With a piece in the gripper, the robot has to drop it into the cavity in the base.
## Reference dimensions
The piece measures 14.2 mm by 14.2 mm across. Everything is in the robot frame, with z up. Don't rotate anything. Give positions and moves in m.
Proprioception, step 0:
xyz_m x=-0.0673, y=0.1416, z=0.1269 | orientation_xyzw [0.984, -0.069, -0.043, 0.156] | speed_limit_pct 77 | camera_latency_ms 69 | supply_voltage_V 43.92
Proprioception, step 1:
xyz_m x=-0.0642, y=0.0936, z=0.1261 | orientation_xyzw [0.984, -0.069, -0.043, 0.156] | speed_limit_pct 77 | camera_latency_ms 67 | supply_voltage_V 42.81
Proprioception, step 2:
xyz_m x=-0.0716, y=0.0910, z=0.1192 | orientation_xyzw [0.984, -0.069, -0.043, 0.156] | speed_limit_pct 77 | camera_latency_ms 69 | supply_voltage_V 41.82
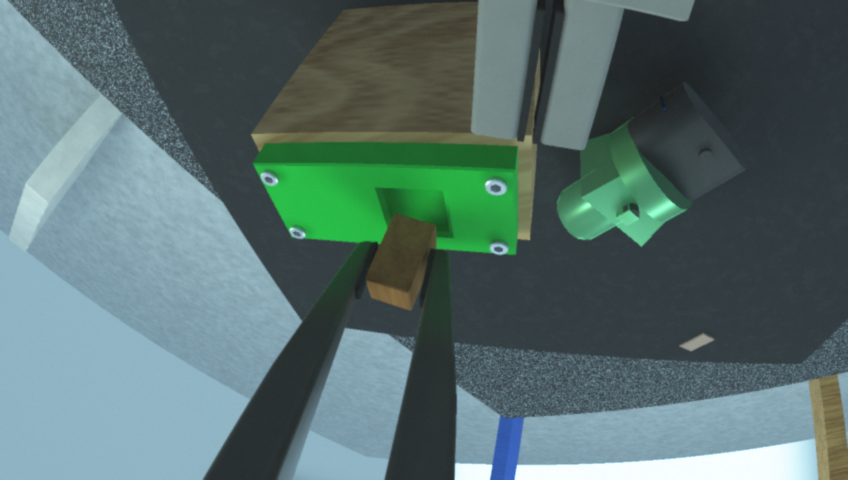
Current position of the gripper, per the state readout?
x=-0.0716, y=0.0910, z=0.1192
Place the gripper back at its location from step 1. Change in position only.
x=0.0074, y=0.0026, z=0.0069
